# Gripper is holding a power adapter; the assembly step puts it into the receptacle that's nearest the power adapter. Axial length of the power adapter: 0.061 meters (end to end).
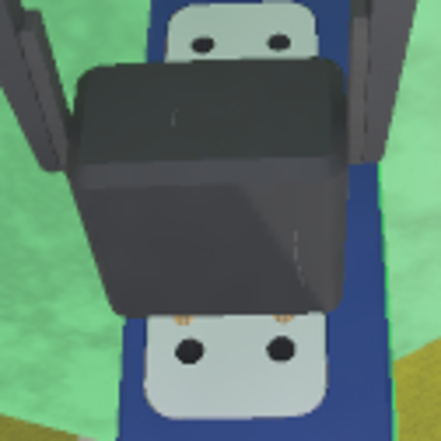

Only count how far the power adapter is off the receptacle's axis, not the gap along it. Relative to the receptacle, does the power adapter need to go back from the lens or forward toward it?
Back from the lens, 2.4 mm.

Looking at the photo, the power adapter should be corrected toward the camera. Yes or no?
No
